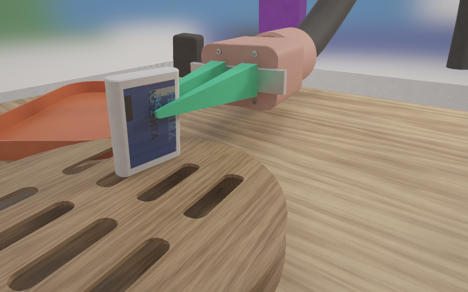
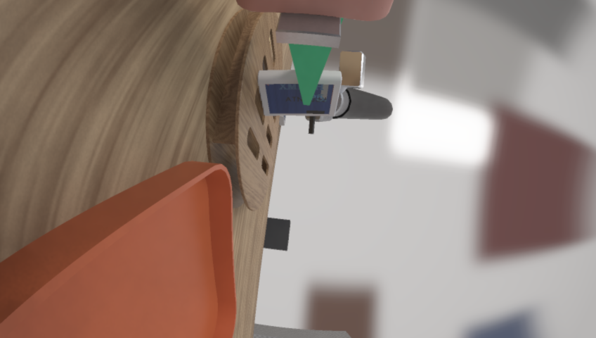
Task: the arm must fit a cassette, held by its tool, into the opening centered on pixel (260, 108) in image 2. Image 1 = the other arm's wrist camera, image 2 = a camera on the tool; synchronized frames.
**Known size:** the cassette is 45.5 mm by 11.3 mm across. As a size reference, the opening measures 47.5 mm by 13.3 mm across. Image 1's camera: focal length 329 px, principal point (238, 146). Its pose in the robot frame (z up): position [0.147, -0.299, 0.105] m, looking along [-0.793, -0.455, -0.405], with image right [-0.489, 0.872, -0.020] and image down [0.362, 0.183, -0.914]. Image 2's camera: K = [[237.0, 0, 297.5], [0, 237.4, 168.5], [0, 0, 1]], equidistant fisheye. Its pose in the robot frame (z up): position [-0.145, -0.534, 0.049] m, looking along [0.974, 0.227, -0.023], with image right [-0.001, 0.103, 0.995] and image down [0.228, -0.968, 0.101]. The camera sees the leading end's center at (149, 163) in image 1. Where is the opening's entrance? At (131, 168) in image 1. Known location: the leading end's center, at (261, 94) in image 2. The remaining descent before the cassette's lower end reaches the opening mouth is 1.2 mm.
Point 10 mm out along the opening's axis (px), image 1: (128, 154)
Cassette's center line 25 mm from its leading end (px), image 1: (147, 127)
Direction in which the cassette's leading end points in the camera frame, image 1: [-0.06, 0.89, 0.44]
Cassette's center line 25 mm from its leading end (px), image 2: (294, 94)
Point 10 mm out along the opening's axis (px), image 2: (272, 108)
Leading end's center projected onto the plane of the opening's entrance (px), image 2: (260, 94)
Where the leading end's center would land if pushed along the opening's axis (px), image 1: (150, 164)
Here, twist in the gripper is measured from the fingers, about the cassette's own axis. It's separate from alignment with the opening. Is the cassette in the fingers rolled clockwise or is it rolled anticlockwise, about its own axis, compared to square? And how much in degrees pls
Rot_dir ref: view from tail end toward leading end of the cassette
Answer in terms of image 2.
11 degrees clockwise
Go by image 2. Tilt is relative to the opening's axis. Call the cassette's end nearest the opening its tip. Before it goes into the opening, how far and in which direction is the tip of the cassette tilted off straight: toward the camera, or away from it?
2° toward the camera
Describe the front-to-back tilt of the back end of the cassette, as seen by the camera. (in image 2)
Leaning away from the camera
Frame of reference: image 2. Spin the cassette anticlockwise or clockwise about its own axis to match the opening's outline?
Anticlockwise
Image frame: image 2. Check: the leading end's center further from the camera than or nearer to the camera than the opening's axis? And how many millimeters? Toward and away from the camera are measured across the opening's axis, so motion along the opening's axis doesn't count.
5.3 mm nearer
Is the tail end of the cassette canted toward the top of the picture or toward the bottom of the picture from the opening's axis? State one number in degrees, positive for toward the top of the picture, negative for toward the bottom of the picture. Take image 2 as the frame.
+5
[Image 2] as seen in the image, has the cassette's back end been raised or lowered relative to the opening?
it's been raised.
